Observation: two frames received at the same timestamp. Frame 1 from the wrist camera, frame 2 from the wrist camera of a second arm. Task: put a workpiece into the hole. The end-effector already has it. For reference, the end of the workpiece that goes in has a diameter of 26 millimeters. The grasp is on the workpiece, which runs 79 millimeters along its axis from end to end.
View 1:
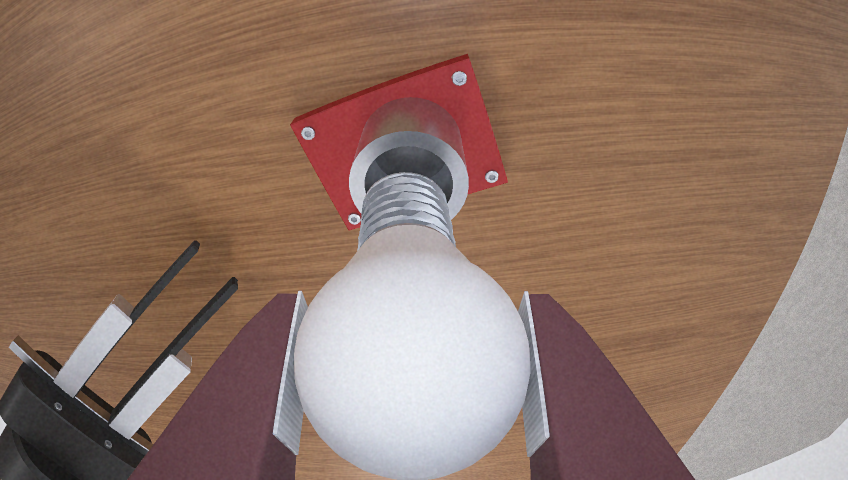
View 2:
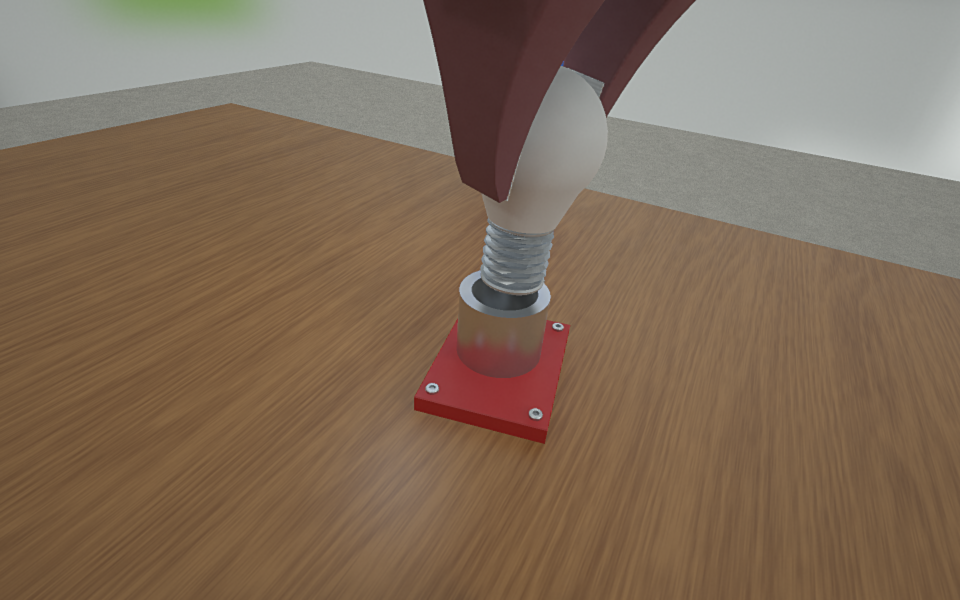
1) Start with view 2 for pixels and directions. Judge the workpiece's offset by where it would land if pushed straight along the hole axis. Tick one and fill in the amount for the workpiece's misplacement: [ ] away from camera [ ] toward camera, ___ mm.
Toward camera, 2.3 mm
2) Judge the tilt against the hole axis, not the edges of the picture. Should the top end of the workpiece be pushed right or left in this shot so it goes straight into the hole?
Left.
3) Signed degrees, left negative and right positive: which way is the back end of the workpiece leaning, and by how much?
+3°
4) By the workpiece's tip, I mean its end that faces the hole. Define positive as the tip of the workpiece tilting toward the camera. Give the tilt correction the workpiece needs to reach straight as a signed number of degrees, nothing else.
-2
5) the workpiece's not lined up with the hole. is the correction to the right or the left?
to the left
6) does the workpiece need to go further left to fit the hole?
yes
